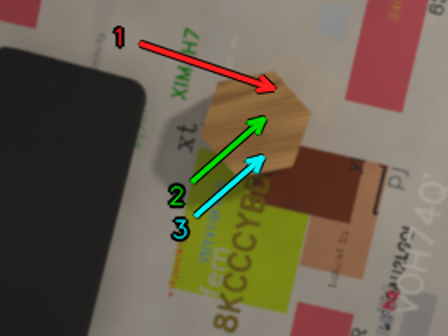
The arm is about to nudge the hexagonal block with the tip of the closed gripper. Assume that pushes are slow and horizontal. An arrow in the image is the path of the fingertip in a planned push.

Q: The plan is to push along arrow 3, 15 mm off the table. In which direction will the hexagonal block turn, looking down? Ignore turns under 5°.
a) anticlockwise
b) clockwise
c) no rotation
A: a
